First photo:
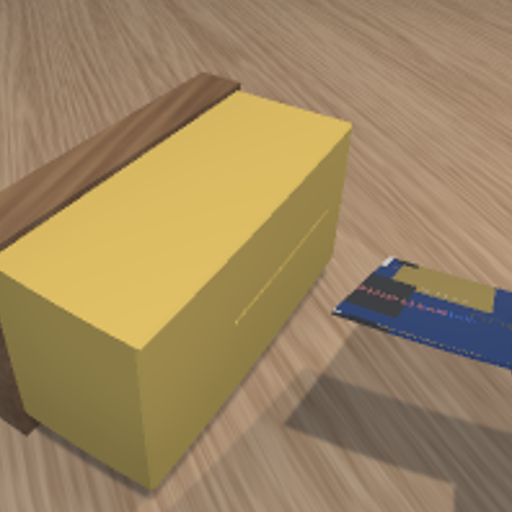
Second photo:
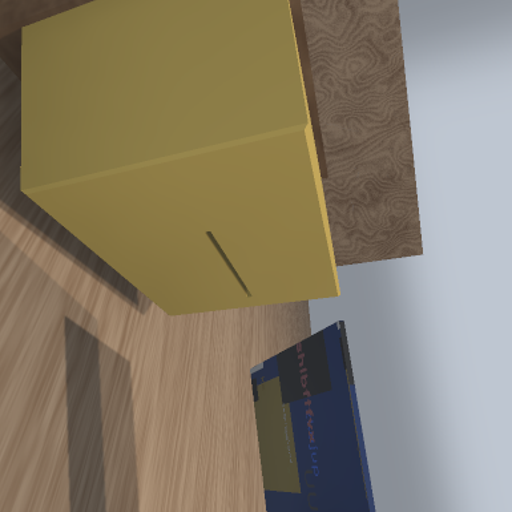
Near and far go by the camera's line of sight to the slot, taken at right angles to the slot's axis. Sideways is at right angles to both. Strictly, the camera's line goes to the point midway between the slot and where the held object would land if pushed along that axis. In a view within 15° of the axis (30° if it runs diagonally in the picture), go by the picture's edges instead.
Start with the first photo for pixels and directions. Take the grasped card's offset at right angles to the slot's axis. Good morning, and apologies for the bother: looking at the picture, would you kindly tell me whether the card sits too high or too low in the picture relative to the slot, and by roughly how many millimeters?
Too high, by 1.4 mm
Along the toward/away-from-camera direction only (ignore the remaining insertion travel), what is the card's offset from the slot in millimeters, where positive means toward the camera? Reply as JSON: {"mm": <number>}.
{"mm": 15.5}
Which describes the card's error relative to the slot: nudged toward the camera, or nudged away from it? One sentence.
It's nudged toward the camera.
